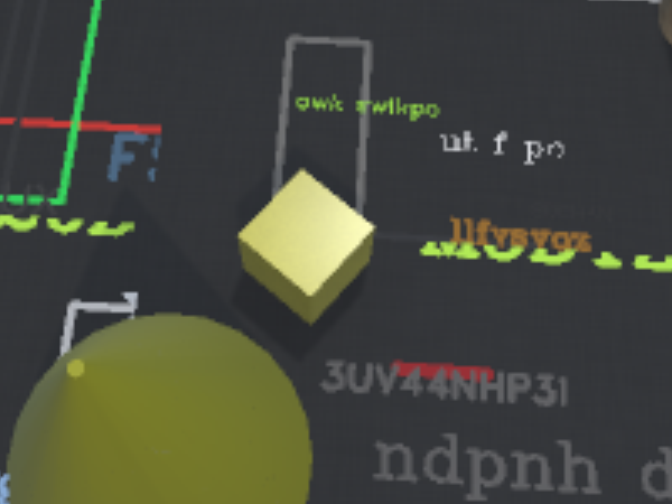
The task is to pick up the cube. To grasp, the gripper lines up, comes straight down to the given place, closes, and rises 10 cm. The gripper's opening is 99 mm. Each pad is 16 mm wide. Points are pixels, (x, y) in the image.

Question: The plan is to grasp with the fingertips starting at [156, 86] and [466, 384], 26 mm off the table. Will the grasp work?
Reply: No
